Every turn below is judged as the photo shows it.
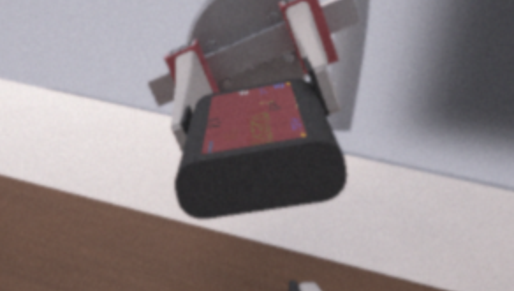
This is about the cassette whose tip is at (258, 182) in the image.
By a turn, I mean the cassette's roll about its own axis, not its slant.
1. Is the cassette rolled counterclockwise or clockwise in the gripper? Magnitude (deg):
Clockwise, 12°
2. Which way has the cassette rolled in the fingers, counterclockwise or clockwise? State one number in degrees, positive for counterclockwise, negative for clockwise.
-12
